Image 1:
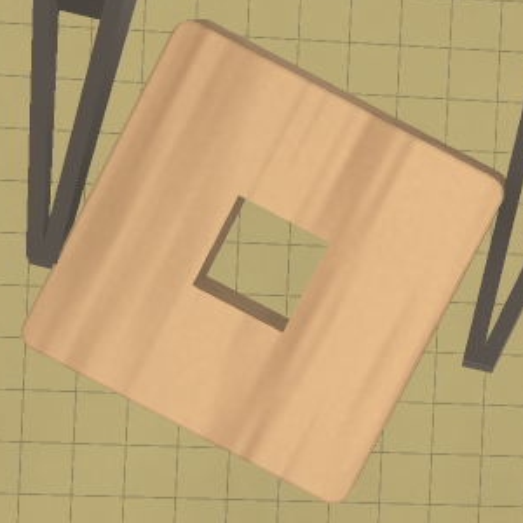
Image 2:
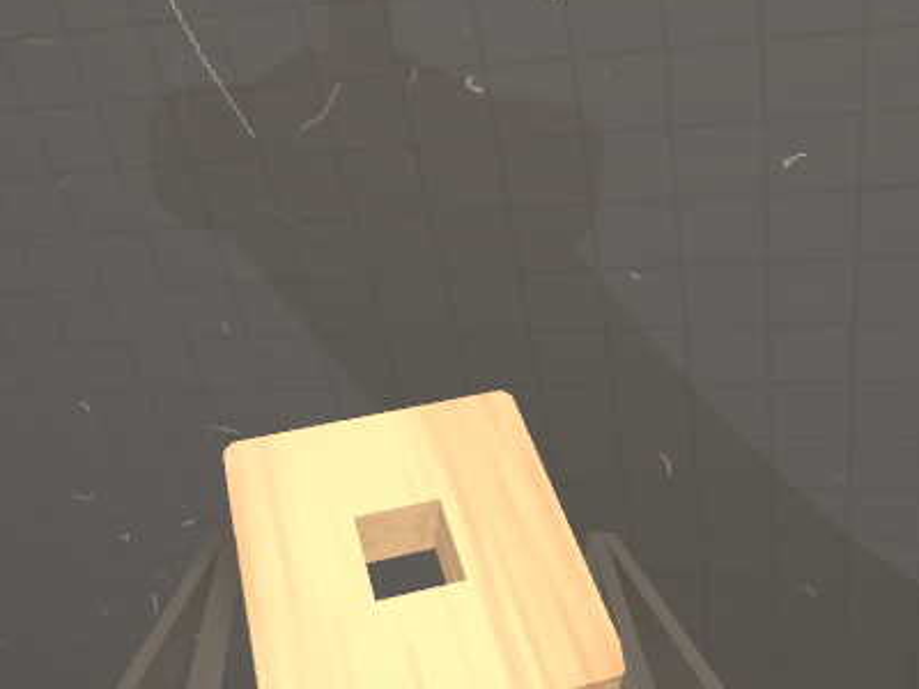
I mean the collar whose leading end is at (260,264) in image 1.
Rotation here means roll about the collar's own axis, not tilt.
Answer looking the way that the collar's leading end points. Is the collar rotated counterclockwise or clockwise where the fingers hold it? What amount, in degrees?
Counterclockwise, 14°
